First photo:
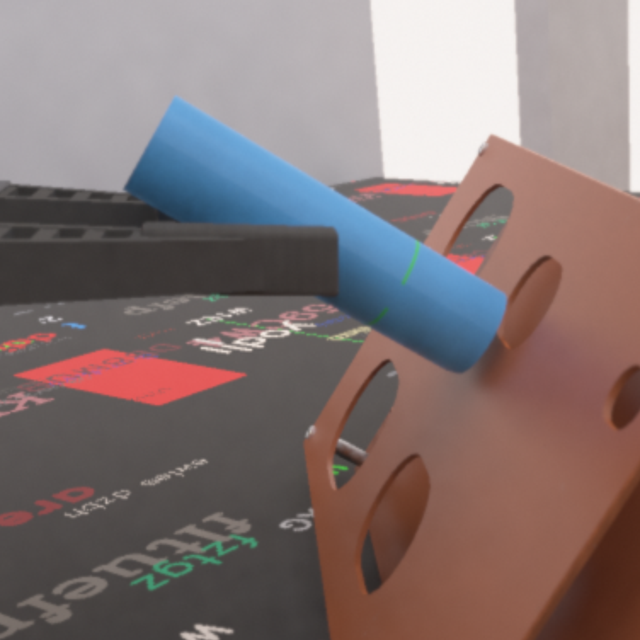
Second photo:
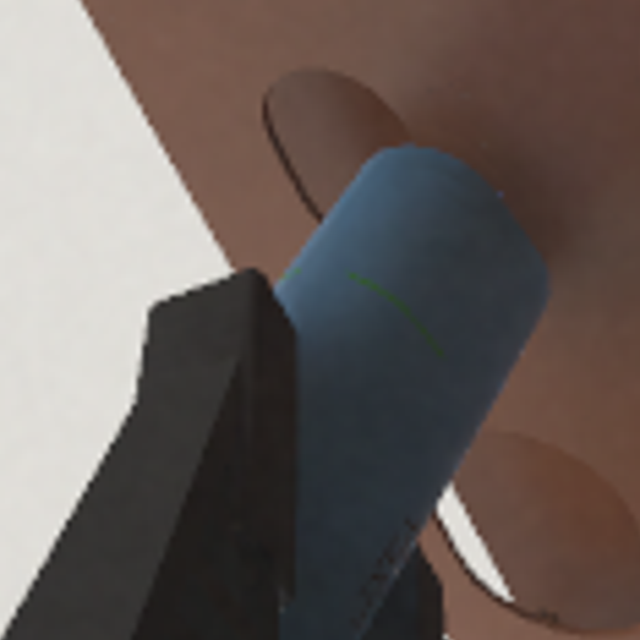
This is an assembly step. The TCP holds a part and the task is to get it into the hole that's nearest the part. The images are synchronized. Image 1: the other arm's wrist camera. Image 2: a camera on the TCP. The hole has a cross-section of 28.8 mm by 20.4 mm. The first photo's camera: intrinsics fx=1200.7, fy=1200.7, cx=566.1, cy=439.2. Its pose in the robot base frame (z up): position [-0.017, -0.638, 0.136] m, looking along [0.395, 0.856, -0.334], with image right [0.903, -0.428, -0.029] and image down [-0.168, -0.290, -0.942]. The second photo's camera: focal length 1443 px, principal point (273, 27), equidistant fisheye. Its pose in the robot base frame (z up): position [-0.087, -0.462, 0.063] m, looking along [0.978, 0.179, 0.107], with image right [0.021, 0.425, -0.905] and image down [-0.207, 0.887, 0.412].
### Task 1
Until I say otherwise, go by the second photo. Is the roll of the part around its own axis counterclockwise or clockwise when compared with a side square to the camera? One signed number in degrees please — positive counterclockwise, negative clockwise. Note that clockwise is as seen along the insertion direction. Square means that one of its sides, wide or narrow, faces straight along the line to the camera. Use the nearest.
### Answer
-31

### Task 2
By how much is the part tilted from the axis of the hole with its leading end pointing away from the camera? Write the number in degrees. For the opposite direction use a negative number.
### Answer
1

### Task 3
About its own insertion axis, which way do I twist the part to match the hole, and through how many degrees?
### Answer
Clockwise, through 13 degrees.

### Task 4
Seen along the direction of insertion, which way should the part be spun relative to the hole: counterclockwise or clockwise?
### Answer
It should be spun clockwise.

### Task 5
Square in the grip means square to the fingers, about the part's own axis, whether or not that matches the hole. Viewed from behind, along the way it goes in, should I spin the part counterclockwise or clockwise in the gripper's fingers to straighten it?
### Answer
clockwise

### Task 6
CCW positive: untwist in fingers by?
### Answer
-13°

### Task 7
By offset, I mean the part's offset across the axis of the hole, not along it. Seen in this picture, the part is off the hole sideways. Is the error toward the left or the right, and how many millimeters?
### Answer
Toward the right, 15.0 mm

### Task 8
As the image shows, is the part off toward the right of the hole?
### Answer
Yes
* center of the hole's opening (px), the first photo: (528, 301)
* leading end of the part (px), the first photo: (473, 331)
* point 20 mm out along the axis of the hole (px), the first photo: (447, 251)
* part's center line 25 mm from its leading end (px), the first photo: (373, 273)
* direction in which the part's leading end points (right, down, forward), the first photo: [0.80, 0.45, 0.39]
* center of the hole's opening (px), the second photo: (351, 166)
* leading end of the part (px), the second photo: (453, 241)
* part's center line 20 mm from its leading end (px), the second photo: (379, 357)
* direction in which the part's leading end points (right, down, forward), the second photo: [0.48, -0.53, 0.70]
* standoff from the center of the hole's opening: 4.0 mm
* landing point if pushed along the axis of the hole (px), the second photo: (466, 220)
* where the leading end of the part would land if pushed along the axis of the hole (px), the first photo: (489, 340)
